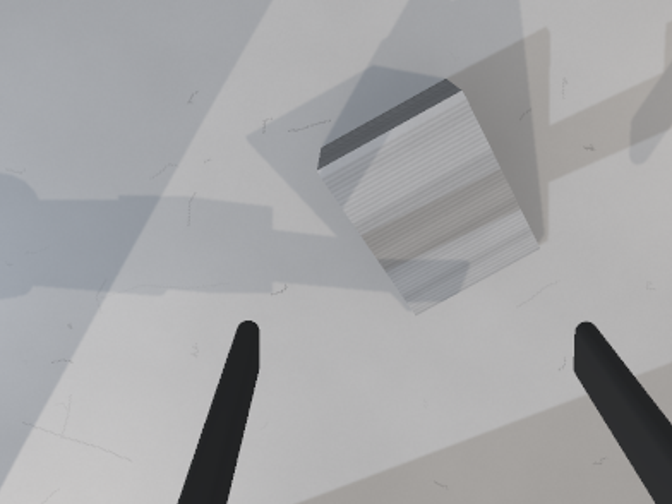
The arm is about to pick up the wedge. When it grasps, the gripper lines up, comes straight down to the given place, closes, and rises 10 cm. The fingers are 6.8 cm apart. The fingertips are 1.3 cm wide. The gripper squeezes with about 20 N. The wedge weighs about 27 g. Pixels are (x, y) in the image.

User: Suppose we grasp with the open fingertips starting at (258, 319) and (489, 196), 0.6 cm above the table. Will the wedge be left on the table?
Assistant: Yes.
